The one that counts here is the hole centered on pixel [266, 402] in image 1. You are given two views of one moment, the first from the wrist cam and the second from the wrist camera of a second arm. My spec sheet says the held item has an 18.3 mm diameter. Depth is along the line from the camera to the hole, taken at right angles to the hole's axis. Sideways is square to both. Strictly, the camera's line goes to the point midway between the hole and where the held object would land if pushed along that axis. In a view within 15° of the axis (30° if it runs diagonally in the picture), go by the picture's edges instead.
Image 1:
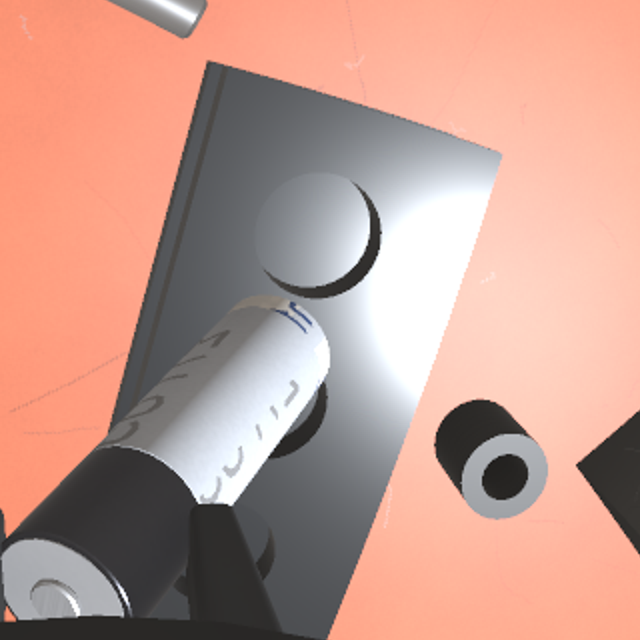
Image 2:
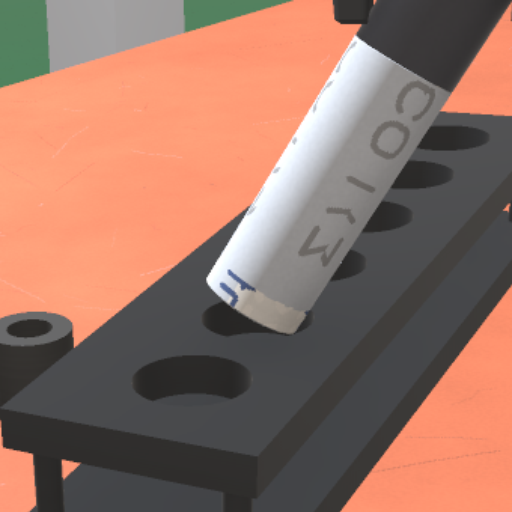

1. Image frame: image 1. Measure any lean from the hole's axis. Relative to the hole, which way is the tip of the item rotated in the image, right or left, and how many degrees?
Right, 32 degrees

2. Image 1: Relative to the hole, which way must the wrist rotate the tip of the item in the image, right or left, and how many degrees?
Left, 32 degrees

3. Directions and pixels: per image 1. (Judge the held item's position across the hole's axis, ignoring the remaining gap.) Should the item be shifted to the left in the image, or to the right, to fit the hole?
It should be shifted to the left.

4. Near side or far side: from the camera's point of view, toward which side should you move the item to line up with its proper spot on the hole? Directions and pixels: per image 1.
Far side
